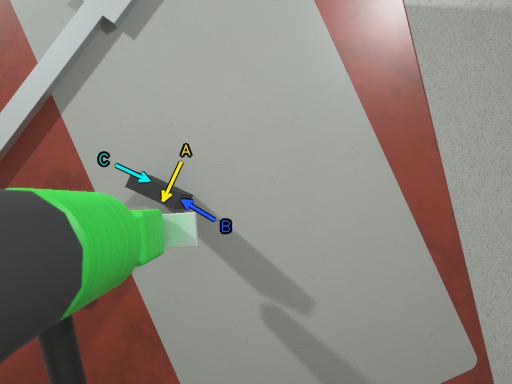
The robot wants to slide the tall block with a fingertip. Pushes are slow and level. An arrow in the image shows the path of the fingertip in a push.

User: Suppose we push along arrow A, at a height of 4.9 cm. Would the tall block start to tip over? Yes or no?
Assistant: Yes
